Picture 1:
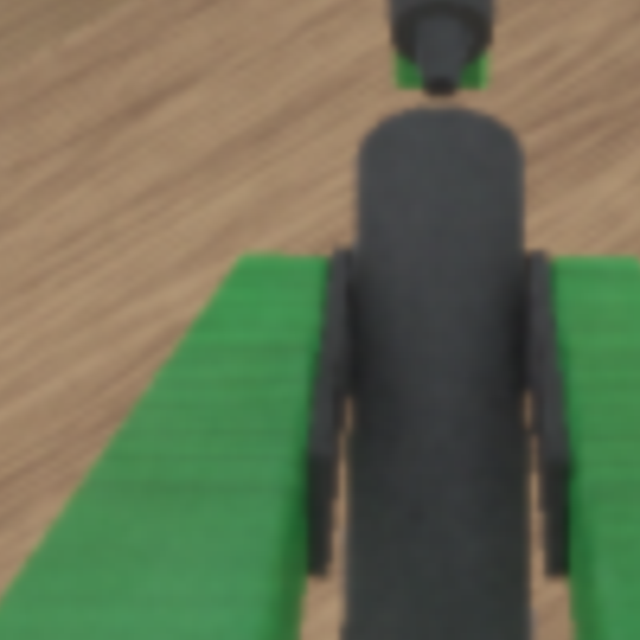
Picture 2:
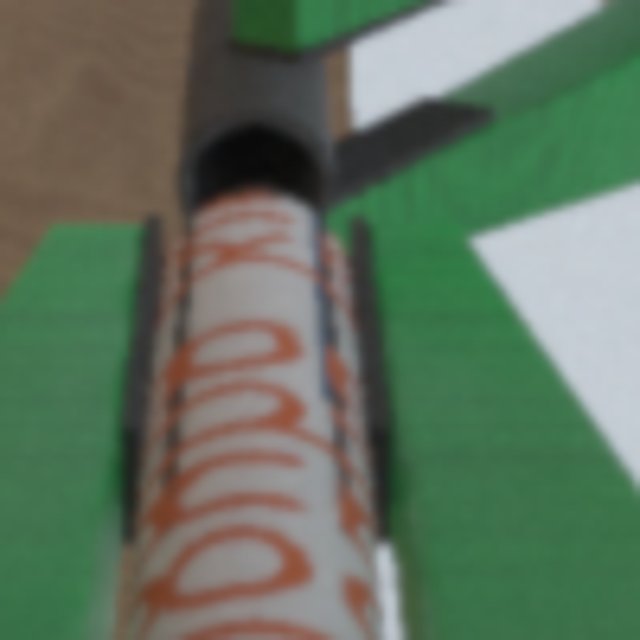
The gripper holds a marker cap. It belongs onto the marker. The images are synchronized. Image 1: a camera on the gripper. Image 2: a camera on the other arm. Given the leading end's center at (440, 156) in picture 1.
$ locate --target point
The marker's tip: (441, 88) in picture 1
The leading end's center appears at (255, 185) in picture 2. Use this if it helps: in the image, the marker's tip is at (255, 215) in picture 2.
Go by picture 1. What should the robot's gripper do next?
It's lined up and straight, so guide it straight on.

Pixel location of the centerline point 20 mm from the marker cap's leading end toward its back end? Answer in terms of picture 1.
(438, 390)

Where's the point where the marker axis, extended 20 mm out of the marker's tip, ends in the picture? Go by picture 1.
(439, 312)

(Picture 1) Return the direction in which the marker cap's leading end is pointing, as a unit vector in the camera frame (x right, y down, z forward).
[0.00, -0.83, 0.55]

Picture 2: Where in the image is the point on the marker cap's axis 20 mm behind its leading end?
(255, 106)

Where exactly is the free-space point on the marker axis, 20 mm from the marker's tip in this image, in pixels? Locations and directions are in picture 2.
(255, 129)

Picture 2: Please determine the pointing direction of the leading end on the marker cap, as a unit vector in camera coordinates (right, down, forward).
[0.00, 0.38, -0.92]

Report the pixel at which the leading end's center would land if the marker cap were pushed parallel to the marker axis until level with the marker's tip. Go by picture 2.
(255, 215)

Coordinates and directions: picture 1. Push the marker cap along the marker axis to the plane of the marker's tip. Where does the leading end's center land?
(441, 88)
